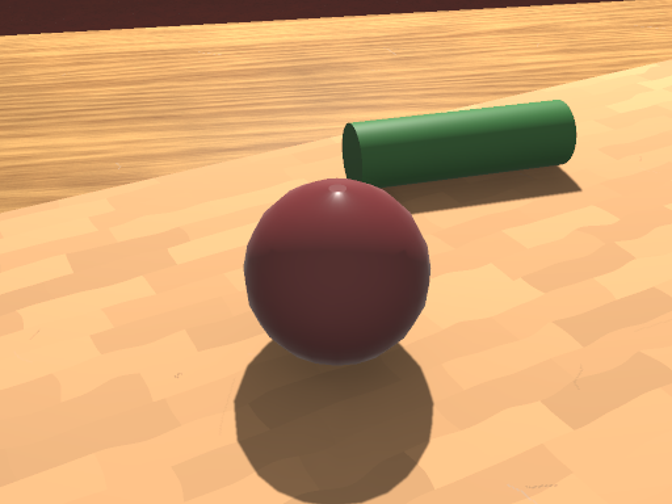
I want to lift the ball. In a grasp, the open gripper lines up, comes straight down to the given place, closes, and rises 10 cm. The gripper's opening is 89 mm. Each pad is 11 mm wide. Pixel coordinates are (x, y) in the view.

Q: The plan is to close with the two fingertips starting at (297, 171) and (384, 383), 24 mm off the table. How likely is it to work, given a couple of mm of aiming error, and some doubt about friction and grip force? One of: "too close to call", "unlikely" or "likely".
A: likely
